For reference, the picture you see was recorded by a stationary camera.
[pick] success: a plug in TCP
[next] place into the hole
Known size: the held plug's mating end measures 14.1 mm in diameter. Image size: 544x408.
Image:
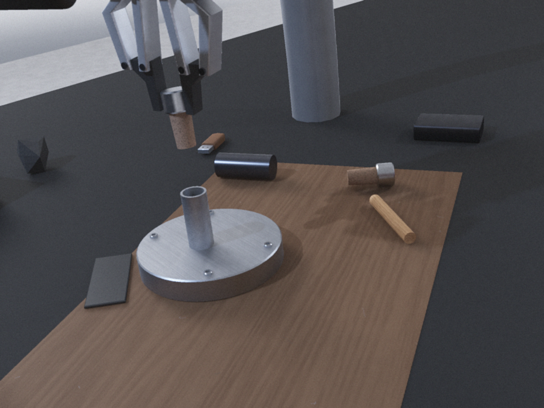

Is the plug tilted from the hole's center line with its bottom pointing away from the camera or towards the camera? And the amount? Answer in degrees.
Towards, 7°

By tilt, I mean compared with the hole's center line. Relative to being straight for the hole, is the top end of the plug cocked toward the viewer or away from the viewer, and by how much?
Away from the viewer, 7°

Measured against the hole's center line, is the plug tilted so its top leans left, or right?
Left

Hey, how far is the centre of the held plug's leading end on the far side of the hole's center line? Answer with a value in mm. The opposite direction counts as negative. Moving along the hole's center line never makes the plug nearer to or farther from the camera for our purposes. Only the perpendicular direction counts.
3.9

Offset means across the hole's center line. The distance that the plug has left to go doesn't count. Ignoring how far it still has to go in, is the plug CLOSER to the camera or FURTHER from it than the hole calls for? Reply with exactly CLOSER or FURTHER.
FURTHER
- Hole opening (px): (193, 191)
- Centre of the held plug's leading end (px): (186, 146)
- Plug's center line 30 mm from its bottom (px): (177, 101)
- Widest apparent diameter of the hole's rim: 22 px
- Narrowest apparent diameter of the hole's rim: 9 px
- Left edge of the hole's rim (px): (182, 193)
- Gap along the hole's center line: 31.5 mm
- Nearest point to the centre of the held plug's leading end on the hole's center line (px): (186, 148)
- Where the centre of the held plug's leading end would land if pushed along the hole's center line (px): (193, 189)
